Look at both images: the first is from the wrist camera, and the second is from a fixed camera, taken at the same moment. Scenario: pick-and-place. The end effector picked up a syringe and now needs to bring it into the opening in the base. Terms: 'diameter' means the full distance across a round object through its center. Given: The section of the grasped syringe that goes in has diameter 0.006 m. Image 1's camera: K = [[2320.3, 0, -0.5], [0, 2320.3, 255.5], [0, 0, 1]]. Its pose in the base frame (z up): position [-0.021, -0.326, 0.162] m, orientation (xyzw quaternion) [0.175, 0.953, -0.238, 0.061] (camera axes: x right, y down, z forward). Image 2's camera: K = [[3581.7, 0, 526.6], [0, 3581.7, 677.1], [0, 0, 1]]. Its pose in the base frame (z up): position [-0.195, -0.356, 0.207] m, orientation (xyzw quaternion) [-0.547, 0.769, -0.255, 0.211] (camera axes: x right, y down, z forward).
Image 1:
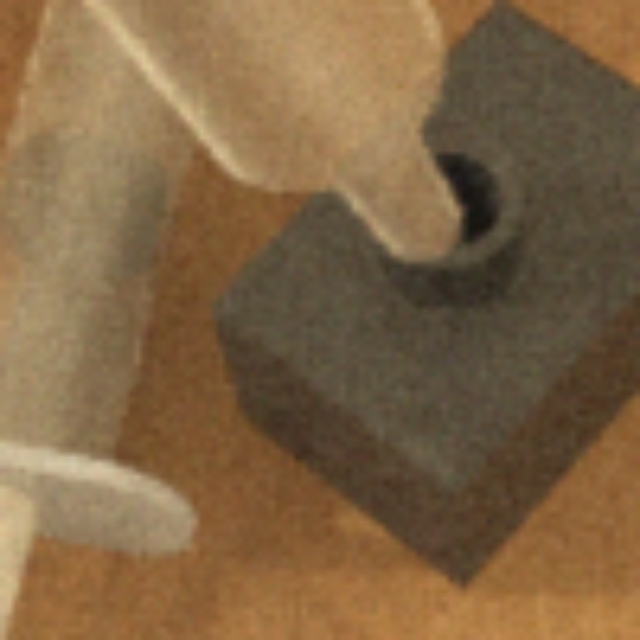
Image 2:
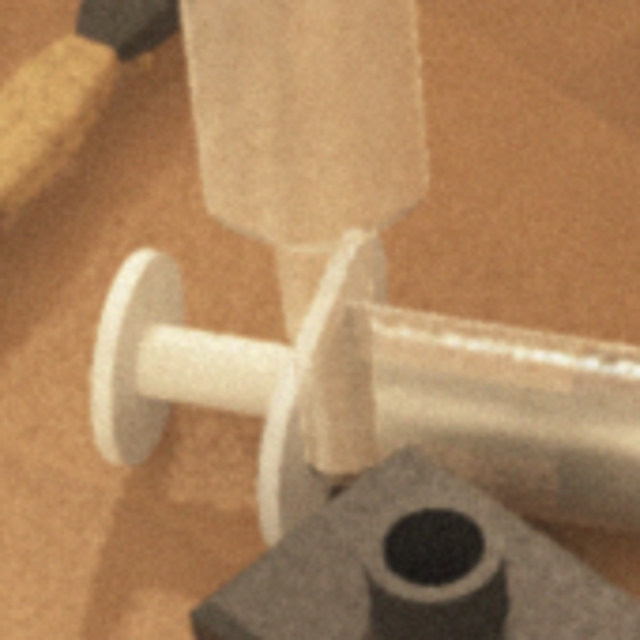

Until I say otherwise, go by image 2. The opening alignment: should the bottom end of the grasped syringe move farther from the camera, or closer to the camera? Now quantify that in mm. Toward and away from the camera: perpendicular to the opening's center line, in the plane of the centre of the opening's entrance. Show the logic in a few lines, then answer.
Image 2: lower end at (343, 452), opening at (433, 546)
Image 1: lower end at (421, 225), opening at (446, 201)
Let g be the gap along the axis, d the offset away from image 2's camera, and s the offset to the right in image 2
s ≈ -5.1 mm
In image 2 it looks 6.6 mm out along the axis: 0.65 g + 0.76 d + 0.01 s = 6.6
In image 1 it looks -1.6 mm across the axis (right is positive): -0.99 d - 0.13 s = -1.6
Solving: g = 7.6 mm, d = 2.3 mm
Final answer: 2.3 mm closer
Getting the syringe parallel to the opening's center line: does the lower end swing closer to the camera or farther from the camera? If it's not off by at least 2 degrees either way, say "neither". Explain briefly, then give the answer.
Lower end at (343, 452)
30 mm back along its center line: (301, 35)
If it were straight, that would be at (298, 107)
The difference has a component of 82.0 px farther from the camera
At about 11.39 px/mm, that's 82.0 / 11.39 = 7.2 mm
Its top leans asin(7.2 / 30) = 14° that way, so its lower end points closer to the camera
Final answer: farther
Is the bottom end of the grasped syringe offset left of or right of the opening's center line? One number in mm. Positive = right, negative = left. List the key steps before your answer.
Lower end at (343, 452), opening at (433, 546)
Gap along the axis ≈ 7.6 mm
Pushed straight in, it lands at (353, 530)
Its miss has a component of 77.7 px left
Scale that way ≈ 15.09 px/mm
Offset = 77.7 / 15.09 = 5.1 mm
Final answer: -5.1
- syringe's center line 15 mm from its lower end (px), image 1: (344, 114)
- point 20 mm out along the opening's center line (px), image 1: (435, 40)
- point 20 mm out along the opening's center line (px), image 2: (411, 336)
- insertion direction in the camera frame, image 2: [0.05, 0.62, 0.78]
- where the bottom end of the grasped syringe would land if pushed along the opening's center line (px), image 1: (426, 278)
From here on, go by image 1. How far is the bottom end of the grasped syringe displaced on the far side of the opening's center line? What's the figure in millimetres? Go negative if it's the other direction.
-5.4
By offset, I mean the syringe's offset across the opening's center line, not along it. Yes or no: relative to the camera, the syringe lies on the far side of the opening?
No
